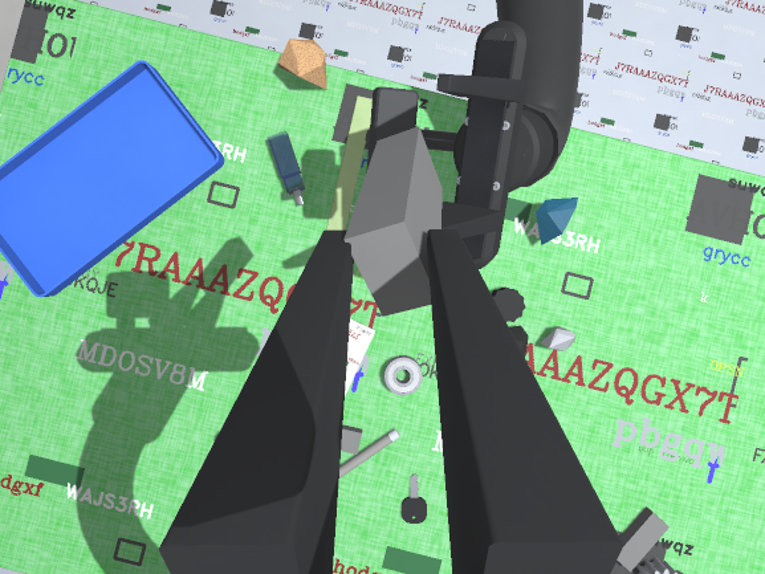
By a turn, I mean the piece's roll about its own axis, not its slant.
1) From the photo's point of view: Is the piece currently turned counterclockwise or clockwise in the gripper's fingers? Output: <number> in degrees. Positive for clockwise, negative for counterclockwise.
-21

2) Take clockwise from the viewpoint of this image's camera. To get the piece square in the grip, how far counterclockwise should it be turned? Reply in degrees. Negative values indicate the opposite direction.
-21
